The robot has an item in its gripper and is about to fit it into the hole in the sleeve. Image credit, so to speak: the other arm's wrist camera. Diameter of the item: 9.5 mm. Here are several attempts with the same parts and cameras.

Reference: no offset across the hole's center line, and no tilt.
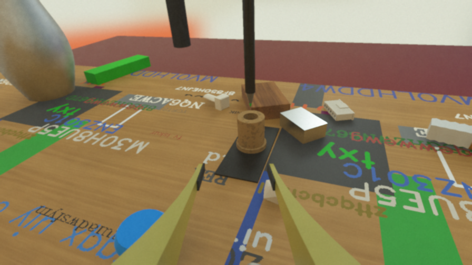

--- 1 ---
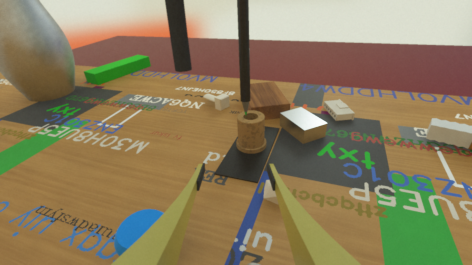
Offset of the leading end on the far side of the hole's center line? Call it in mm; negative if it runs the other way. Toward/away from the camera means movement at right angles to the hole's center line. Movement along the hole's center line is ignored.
1.0
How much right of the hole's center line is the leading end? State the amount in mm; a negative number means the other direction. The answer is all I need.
-4.7
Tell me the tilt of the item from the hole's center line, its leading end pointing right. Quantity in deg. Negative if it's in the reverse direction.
0
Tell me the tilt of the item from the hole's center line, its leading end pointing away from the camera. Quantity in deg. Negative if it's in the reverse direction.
-7
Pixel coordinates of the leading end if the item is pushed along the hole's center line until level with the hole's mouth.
(245, 116)

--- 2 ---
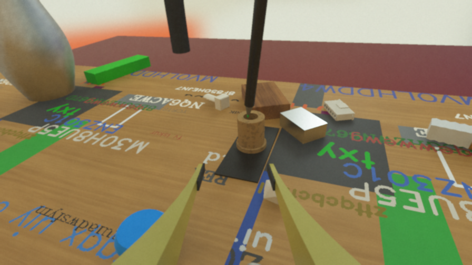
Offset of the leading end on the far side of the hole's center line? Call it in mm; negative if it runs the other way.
-3.0
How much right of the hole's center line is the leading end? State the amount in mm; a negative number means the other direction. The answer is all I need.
-2.9
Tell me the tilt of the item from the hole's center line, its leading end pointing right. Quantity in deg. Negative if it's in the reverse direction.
-6
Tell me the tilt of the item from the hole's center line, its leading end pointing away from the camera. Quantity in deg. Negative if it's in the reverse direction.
8
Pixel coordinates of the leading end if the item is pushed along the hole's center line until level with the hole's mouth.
(247, 117)
